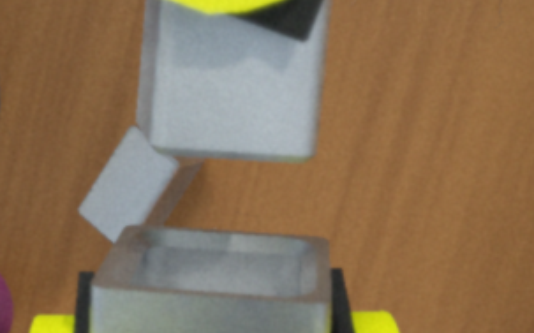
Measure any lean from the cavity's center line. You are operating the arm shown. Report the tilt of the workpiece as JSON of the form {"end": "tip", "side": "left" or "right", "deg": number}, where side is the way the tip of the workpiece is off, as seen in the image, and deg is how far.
{"end": "tip", "side": "left", "deg": 3}
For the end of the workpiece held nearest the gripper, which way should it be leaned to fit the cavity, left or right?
left
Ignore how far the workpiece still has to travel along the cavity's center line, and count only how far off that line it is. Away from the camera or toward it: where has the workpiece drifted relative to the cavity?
Toward it
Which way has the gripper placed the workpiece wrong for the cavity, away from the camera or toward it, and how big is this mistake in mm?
Toward the camera, 1.9 mm.
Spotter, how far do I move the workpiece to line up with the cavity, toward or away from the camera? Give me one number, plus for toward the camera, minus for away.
-1.9 mm
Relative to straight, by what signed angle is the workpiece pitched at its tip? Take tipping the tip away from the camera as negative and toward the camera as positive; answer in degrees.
+2°
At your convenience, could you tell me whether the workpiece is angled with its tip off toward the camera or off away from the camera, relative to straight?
Toward
